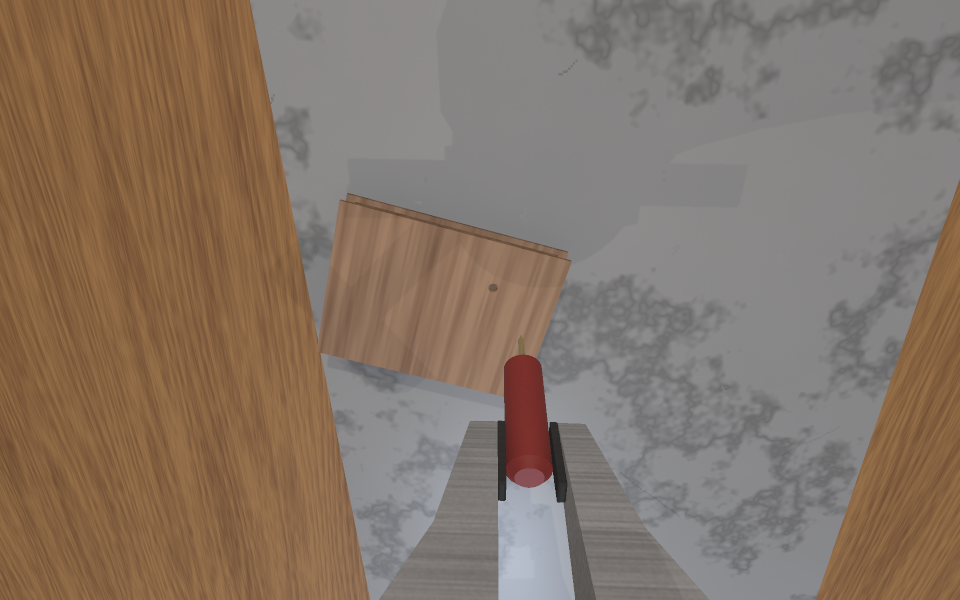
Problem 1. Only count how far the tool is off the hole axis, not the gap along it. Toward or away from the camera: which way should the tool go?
Toward the camera
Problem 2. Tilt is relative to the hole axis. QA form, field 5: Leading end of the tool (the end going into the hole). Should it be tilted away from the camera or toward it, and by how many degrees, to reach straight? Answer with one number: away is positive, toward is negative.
9°
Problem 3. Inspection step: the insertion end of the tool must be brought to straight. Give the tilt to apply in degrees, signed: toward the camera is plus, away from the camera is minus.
-9°
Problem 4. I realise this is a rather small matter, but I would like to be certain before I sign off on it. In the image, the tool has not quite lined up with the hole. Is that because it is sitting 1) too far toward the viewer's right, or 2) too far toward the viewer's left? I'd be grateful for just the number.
1
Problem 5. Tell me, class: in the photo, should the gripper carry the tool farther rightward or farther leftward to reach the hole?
It should carry it farther leftward.
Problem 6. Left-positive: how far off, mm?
-8.7 mm
